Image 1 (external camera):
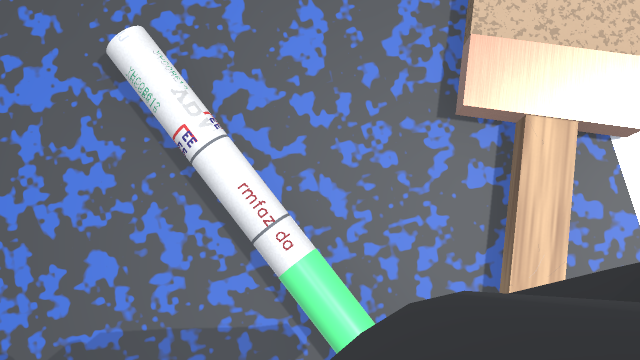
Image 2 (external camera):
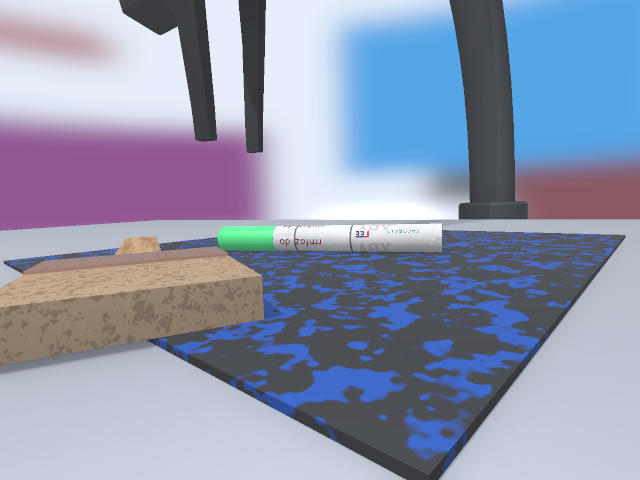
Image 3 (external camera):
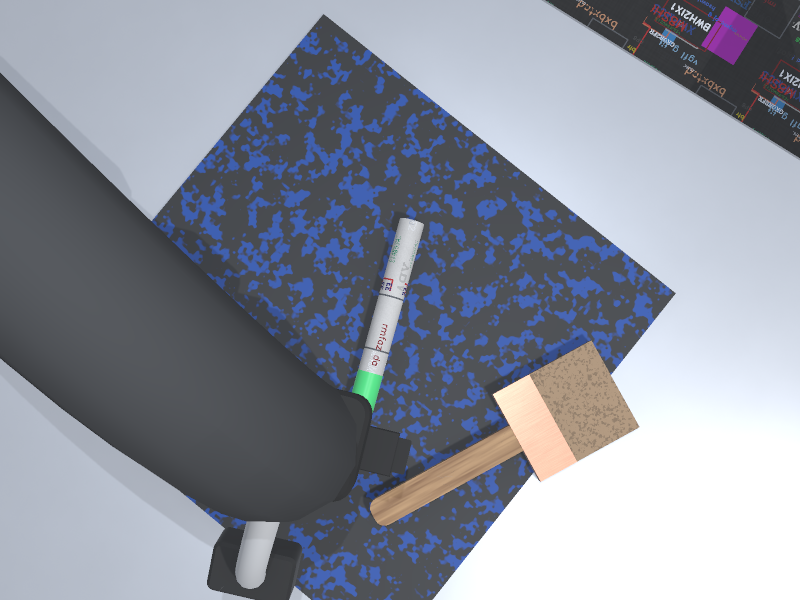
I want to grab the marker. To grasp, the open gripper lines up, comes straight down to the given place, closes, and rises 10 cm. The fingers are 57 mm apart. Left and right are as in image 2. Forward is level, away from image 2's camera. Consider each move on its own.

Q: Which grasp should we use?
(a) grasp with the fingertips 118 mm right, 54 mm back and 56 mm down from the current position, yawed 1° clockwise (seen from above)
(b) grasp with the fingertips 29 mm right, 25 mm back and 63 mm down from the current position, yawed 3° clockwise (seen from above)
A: (b)

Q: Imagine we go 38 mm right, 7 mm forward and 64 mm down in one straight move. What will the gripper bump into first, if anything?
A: The marker

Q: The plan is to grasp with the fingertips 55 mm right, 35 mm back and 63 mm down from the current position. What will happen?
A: It's held firmly, and lifts cleanly.

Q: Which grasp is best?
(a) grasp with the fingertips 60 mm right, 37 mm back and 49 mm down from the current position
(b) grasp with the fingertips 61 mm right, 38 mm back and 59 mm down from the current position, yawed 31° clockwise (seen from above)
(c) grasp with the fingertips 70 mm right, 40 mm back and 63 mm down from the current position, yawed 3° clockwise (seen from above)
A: (c)

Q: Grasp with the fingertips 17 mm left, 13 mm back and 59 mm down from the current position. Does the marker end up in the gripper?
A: No.

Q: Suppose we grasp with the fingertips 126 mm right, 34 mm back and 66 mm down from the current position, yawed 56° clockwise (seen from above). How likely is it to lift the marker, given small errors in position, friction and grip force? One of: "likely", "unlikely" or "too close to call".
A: unlikely

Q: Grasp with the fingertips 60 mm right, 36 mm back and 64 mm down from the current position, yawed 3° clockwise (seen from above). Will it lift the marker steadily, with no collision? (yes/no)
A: yes

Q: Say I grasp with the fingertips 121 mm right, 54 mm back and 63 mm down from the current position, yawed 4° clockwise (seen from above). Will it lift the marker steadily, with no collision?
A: Yes.

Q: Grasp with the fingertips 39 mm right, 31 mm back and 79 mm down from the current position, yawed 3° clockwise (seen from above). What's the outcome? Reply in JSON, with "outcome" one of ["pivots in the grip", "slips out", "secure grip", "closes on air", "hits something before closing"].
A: {"outcome": "hits something before closing"}
